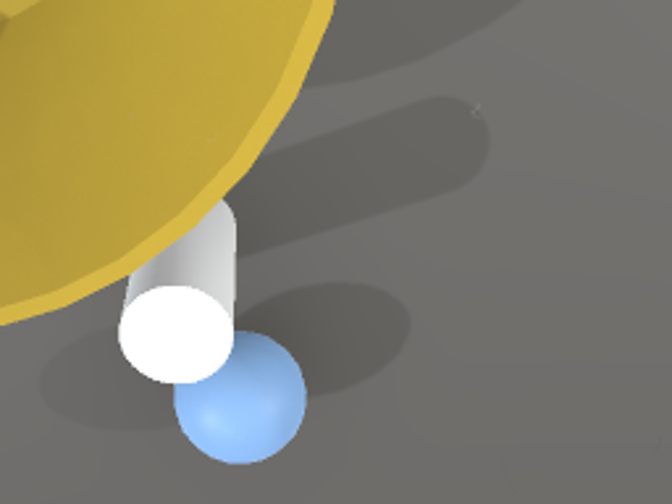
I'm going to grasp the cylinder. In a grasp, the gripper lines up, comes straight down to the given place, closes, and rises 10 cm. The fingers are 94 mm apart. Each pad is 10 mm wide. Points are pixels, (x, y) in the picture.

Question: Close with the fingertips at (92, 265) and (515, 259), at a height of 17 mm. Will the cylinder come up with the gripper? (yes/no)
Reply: yes
